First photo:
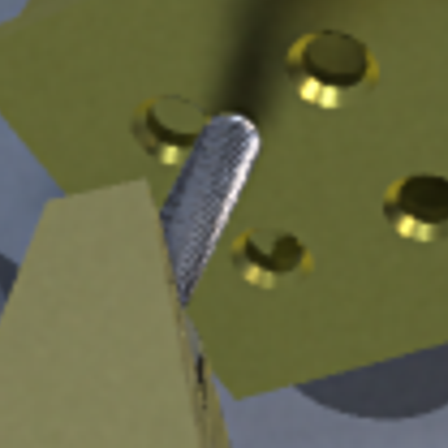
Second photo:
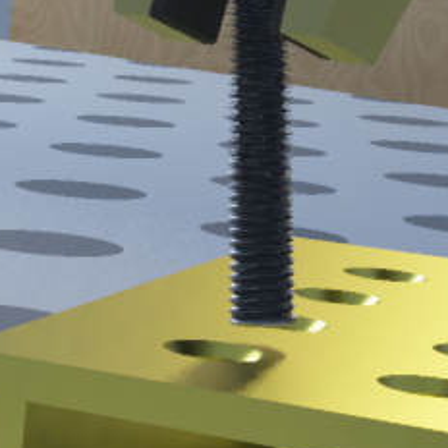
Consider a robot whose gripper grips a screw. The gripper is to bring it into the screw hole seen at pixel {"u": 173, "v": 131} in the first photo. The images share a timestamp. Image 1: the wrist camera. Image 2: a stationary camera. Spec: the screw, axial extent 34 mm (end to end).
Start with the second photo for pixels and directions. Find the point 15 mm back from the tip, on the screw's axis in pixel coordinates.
(260, 152)

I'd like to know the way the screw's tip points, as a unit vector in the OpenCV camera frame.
[0.03, 1.00, 0.08]

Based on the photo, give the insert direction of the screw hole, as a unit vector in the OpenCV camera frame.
[-0.07, 0.99, 0.15]

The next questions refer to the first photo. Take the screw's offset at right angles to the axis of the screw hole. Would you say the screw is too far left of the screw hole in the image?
No

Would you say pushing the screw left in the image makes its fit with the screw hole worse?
No

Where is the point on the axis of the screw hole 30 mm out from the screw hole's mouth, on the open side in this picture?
(88, 348)

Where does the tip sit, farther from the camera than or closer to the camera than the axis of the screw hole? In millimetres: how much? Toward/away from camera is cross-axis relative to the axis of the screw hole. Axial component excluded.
3.3 mm closer

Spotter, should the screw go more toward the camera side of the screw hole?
No

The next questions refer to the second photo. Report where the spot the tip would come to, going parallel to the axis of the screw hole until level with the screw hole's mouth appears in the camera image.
(260, 343)

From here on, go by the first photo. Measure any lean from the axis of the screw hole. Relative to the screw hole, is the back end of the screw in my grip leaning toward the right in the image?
No

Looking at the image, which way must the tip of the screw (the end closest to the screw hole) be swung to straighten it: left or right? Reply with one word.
left

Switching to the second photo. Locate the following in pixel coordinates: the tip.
(262, 323)

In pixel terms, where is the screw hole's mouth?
(214, 350)

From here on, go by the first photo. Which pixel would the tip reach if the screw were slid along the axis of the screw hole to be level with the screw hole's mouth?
(236, 127)

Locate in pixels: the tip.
(232, 138)

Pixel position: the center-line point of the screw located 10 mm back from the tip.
(203, 197)

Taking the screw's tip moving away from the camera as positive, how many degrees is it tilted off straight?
5°

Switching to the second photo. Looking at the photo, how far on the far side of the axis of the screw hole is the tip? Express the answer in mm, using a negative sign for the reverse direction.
+5.3
